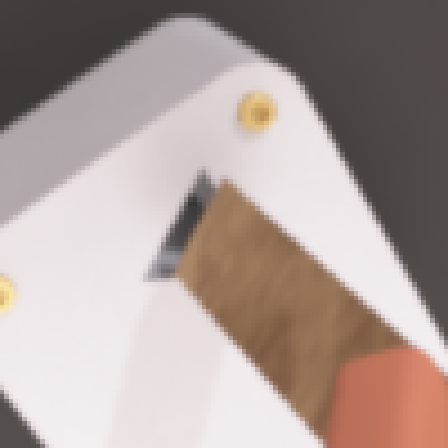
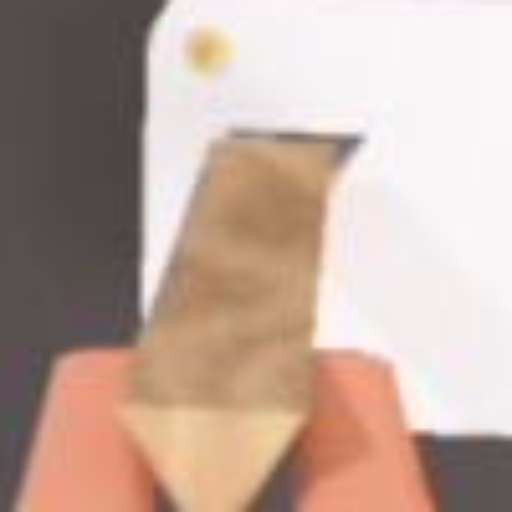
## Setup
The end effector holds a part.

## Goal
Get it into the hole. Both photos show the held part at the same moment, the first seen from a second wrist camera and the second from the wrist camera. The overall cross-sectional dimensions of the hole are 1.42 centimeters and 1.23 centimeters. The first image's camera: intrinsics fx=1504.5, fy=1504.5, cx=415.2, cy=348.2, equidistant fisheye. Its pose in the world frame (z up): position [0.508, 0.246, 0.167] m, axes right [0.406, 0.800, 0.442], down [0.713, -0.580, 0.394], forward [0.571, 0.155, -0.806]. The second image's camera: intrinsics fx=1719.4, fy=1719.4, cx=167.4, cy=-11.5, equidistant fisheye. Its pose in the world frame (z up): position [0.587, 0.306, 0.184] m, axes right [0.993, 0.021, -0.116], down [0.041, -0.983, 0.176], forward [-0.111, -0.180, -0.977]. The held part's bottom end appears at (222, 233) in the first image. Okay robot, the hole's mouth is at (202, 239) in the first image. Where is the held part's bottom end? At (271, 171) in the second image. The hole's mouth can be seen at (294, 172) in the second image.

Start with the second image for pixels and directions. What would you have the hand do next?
Shift the part 2.2 mm to the right and 1.2 mm further from the camera. Then guide it straight in.
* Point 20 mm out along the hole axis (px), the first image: (270, 308)
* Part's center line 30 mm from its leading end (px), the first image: (338, 347)
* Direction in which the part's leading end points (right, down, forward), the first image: [-0.44, -0.39, 0.81]
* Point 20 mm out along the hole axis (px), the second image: (284, 237)
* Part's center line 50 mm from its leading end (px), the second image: (227, 382)
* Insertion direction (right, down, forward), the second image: [0.12, -0.18, 0.98]
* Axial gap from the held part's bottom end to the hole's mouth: 5.4 mm
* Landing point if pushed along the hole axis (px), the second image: (275, 155)
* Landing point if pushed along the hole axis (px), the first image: (205, 217)
